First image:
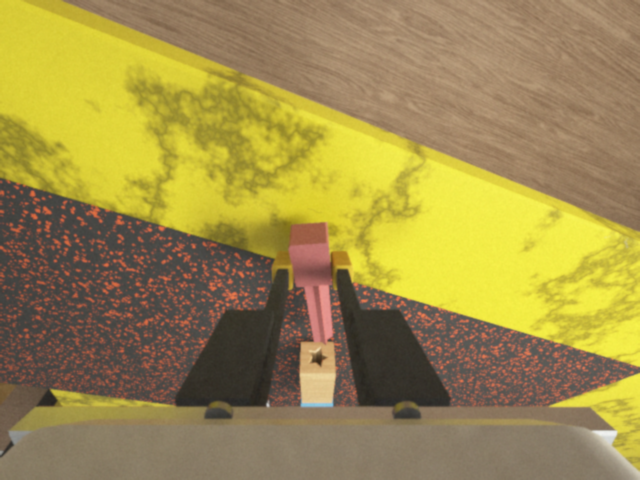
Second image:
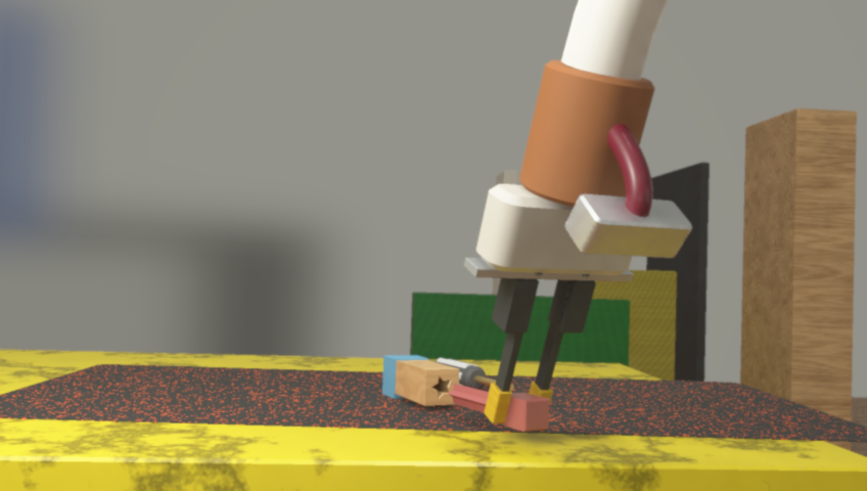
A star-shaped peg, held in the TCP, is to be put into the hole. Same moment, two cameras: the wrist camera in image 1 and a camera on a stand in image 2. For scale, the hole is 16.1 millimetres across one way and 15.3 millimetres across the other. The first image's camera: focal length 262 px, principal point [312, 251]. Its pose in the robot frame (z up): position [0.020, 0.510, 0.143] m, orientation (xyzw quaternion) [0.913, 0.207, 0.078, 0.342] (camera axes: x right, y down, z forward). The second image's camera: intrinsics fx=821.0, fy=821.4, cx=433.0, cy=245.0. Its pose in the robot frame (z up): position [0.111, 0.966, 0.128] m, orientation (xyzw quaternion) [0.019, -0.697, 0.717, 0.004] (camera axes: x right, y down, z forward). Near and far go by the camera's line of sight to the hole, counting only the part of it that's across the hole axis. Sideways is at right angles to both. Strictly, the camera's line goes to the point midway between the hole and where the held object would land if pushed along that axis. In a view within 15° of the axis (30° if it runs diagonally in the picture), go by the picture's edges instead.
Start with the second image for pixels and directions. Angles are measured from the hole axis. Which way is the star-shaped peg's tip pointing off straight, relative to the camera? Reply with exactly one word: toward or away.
toward
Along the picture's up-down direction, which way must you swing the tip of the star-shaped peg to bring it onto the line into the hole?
Upward
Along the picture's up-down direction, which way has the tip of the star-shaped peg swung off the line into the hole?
Downward
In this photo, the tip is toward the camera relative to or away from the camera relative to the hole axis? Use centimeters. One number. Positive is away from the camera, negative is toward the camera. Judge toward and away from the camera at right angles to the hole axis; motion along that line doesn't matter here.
-0.32
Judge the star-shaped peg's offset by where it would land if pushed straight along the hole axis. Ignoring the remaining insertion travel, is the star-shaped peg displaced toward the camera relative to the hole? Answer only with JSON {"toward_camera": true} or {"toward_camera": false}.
{"toward_camera": true}
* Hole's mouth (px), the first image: [317, 356]
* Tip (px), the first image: [322, 336]
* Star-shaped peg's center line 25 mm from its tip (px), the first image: [319, 317]
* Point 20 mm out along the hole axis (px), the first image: [317, 344]
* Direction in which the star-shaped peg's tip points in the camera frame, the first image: [0.10, 0.75, 0.66]
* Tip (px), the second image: [456, 393]
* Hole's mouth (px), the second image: [442, 387]
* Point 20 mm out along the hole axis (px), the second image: [453, 391]
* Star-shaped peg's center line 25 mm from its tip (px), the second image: [474, 398]
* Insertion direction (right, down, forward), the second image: [-0.41, 0.01, 0.91]
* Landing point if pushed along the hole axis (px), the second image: [438, 387]
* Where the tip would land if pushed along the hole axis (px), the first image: [321, 357]
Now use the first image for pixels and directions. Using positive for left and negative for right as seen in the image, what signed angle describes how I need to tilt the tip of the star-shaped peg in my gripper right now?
5°
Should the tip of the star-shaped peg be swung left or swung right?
It should be swung left.
